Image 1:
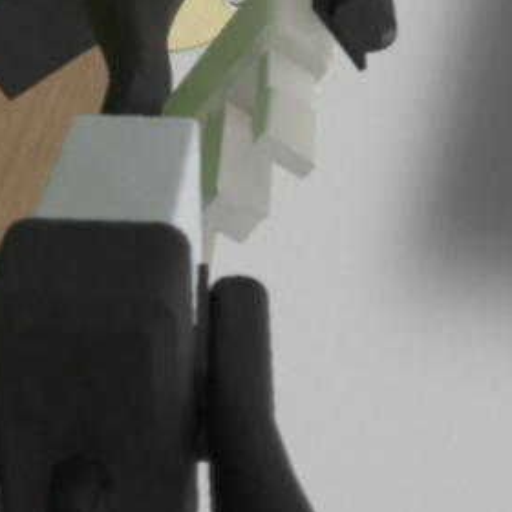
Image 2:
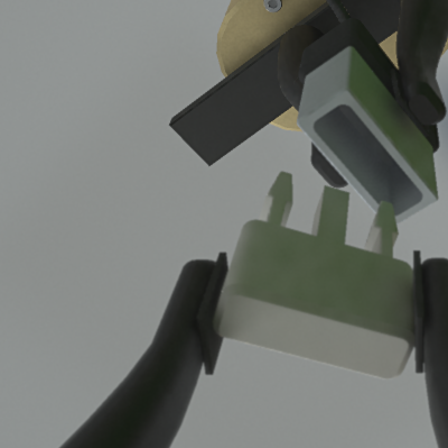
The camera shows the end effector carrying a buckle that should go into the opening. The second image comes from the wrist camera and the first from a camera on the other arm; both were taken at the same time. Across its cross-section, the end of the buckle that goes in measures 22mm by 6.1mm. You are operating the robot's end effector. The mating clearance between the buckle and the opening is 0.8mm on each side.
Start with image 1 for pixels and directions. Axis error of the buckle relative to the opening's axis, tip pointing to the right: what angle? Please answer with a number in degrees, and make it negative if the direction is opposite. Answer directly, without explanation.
2
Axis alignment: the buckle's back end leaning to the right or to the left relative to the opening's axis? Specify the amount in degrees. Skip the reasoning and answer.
2° left
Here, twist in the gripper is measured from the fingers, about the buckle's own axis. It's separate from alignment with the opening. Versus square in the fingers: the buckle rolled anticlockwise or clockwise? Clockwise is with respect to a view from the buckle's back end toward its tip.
clockwise
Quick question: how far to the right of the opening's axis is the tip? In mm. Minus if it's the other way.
8
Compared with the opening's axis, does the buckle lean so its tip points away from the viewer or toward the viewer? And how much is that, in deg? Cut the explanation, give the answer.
2° away
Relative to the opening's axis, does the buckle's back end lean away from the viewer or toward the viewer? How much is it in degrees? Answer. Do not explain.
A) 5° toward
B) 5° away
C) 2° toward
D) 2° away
C
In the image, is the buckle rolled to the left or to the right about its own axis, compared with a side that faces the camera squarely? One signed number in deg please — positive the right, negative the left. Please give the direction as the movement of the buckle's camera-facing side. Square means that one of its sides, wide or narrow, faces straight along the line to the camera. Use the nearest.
30
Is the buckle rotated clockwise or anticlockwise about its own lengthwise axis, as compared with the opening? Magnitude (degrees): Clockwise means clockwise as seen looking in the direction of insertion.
35° anticlockwise
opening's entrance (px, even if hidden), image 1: (141, 244)
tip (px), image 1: (230, 219)
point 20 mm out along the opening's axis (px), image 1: (167, 142)
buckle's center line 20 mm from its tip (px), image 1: (240, 116)
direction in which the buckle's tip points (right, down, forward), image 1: [-0.05, 0.50, -0.86]
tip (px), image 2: (332, 202)
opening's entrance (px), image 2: (369, 162)
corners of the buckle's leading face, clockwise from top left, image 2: (280, 170), (393, 203), (381, 232), (270, 200)
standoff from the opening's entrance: 5 mm
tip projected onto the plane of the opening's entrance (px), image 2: (333, 186)
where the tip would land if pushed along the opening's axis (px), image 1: (226, 248)
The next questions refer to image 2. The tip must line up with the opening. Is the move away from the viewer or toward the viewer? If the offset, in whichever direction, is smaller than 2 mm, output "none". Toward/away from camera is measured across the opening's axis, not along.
toward
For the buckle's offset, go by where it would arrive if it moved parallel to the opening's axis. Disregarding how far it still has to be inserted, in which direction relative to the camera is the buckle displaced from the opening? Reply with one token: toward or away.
away
